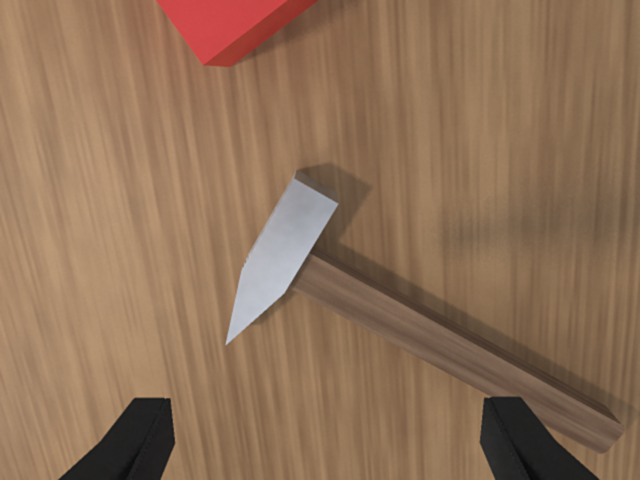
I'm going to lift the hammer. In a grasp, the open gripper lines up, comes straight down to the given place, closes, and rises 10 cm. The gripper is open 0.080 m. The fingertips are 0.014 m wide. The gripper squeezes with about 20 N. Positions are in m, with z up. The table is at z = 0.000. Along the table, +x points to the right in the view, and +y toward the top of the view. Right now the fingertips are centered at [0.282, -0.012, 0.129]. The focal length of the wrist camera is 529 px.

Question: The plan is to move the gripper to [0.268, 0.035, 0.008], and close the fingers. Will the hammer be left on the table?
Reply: Yes.

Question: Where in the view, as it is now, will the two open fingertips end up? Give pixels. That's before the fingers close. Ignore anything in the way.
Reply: [205, 165] and [382, 163]

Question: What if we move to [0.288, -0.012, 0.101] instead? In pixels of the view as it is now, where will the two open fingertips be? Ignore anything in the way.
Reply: [217, 363] and [474, 362]

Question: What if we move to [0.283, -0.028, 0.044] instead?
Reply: [232, 326] and [421, 325]

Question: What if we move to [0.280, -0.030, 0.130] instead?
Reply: [167, 479] and [465, 479]

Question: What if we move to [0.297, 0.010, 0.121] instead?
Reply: [229, 329] and [534, 328]

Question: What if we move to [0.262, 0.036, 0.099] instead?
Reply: [119, 212] and [397, 210]

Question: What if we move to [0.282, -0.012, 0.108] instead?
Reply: [192, 376] and [461, 375]

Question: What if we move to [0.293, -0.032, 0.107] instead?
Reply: [232, 431] and [490, 430]

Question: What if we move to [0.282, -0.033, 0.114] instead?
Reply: [193, 449] and [460, 449]
